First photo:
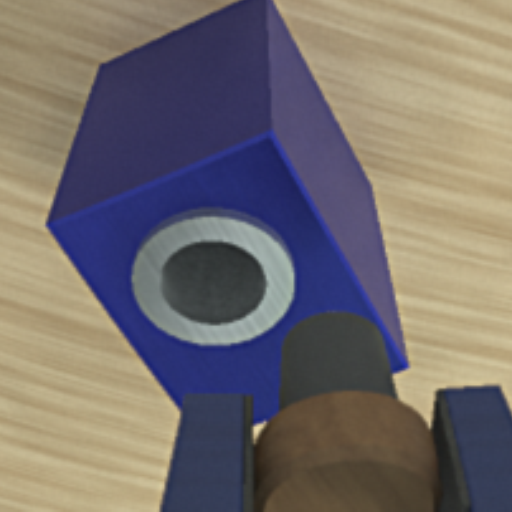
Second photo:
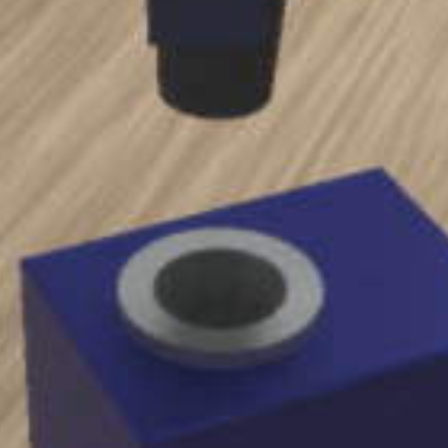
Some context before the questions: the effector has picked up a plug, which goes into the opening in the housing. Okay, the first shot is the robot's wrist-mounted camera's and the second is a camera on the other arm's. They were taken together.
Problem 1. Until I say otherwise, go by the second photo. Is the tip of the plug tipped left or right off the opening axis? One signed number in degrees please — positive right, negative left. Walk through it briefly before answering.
Tip at (215, 89)
10 mm back along its center line: (220, 0)
If it were straight, that would be at (216, 0)
The difference has a component of 4.2 px right
At about 10.44 px/mm, that's 4.2 / 10.44 = 0.4 mm
Its rear end leans asin(0.4 / 10) = 2° that way, so its tip points left
Final answer: -2

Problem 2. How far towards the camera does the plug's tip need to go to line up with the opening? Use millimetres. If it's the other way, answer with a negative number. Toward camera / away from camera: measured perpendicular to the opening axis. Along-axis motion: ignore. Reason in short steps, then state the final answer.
The second photo: tip at (215, 89), opening at (220, 287)
The first photo: tip at (332, 349), opening at (213, 283)
Let g be the gap along the axis, d the offset away from the second photo's camera, and s the offset to the right in the second photo
s ≈ -0.8 mm
In the second photo it looks 19.5 mm out along the axis: 0.8 g + 0.6 d = 19.5
In the first photo it looks 13.5 mm across the axis (right is positive): 1.0 d + 0.08 s = 13.5
Solving: g = 14.2 mm, d = 13.6 mm
Final answer: 13.6

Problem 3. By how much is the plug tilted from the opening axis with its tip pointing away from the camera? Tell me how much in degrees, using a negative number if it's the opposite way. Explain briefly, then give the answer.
If it were straight, the plug would be seen about 59° from end-on
It's seen about 59° from end-on
Its rear end leans 59 - 59 = 0°
Final answer: 0

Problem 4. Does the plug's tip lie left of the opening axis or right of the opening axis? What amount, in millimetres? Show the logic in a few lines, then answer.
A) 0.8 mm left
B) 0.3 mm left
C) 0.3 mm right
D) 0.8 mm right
Tip at (215, 89), opening at (220, 287)
Gap along the axis ≈ 14.2 mm
Pushed straight in, it lands at (213, 207)
Its miss has a component of 8.0 px left
Scale that way ≈ 9.99 px/mm
Offset = 8.0 / 9.99 = 0.8 mm
Final answer: A

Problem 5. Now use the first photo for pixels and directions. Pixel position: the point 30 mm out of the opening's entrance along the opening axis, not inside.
(203, 456)

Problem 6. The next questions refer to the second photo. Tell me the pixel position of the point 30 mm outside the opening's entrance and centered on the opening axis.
(224, 16)

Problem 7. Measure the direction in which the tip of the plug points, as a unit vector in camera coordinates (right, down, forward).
[-0.03, 0.82, 0.58]

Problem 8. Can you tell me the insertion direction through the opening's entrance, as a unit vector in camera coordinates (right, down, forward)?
[0.01, 0.82, 0.57]

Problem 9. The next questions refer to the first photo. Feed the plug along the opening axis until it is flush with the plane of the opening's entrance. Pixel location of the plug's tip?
(324, 276)
